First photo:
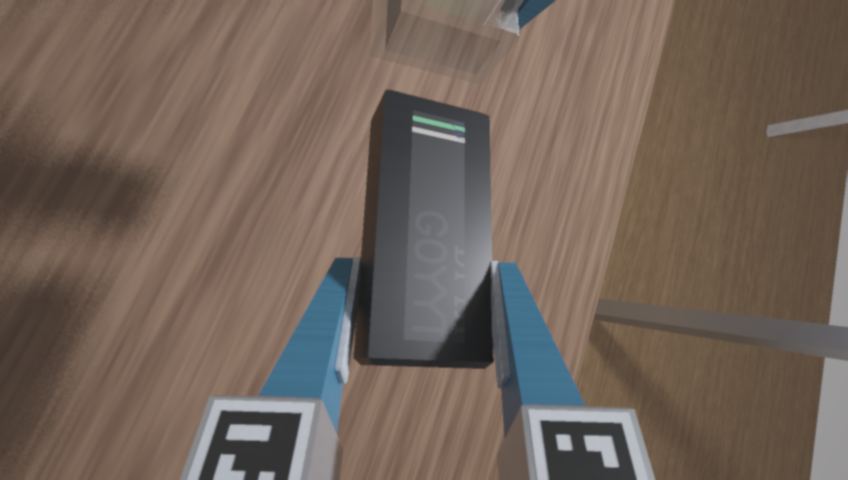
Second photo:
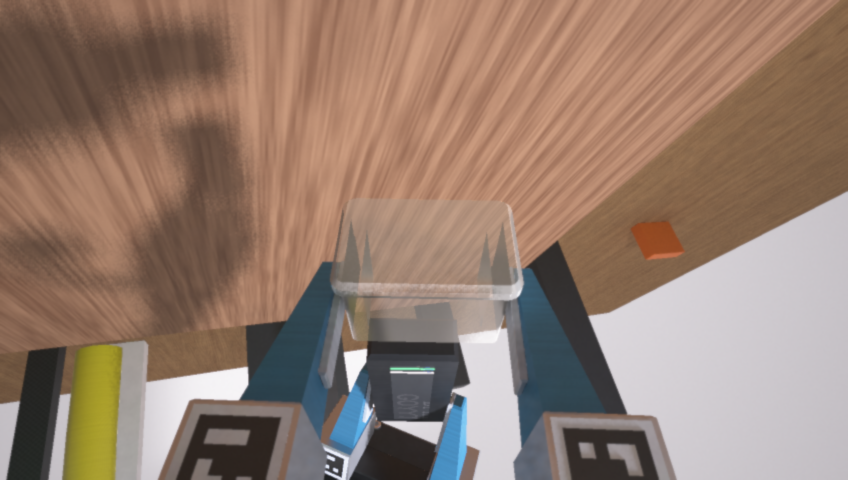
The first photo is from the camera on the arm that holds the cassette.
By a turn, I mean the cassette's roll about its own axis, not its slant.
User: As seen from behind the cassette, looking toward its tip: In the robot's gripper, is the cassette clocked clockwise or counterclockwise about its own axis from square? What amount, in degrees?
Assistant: Clockwise, 21 degrees
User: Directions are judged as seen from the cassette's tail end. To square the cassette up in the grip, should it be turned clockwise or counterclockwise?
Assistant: Counterclockwise
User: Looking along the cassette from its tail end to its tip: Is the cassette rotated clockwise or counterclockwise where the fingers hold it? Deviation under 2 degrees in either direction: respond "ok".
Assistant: Clockwise
